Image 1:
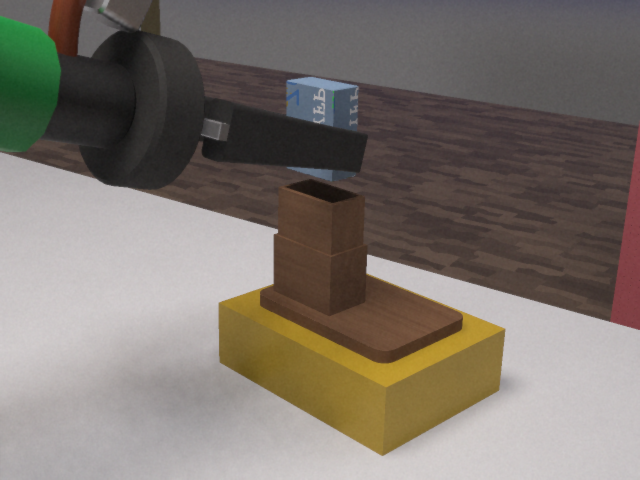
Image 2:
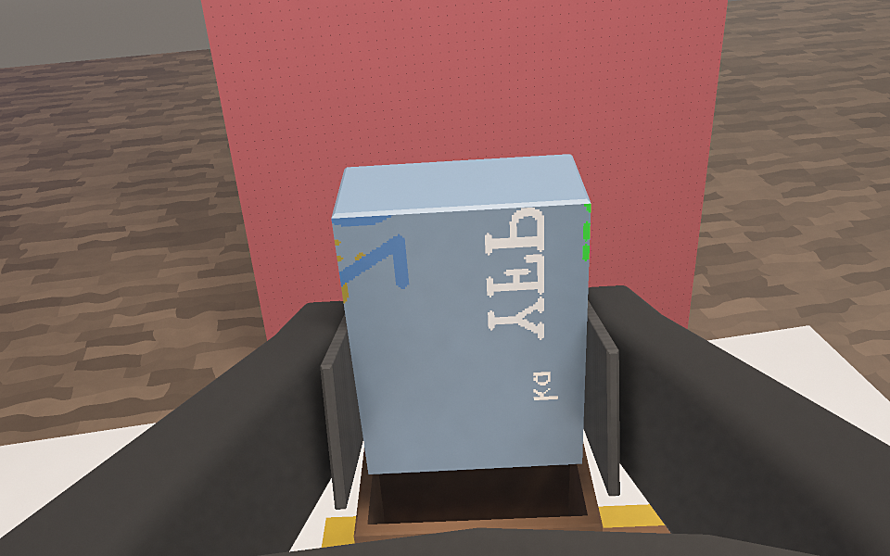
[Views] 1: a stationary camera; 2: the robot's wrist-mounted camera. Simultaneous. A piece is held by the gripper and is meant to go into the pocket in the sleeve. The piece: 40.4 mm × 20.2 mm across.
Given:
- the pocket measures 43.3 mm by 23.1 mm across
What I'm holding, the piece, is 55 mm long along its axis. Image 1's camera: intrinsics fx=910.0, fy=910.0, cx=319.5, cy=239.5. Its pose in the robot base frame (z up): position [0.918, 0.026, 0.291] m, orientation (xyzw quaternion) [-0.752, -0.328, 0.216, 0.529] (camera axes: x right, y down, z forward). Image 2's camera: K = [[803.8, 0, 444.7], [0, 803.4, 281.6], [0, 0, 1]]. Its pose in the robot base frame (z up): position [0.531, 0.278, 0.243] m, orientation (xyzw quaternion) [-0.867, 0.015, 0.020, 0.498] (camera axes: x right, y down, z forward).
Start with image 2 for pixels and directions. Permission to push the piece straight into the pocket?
Yes. It's lined up and straight, so slide it straight in.
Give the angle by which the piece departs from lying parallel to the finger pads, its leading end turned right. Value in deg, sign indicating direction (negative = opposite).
0
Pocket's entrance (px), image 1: [321, 191]
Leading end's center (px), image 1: [320, 172]
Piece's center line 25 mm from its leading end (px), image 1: [321, 132]
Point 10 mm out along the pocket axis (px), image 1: [321, 175]
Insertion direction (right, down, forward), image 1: [-0.02, 0.94, 0.35]
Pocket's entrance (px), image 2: [475, 478]
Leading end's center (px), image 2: [473, 435]
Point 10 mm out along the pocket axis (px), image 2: [473, 441]
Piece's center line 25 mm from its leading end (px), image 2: [467, 331]
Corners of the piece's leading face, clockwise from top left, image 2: [378, 410], [565, 400], [578, 463], [371, 474]
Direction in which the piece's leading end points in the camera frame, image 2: [0.06, 0.86, 0.50]
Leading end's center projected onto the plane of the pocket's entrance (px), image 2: [475, 481]
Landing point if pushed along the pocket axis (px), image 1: [320, 191]
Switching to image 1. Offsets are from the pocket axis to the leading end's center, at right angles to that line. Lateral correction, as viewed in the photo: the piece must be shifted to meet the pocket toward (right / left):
Right
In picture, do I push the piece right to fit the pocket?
Yes
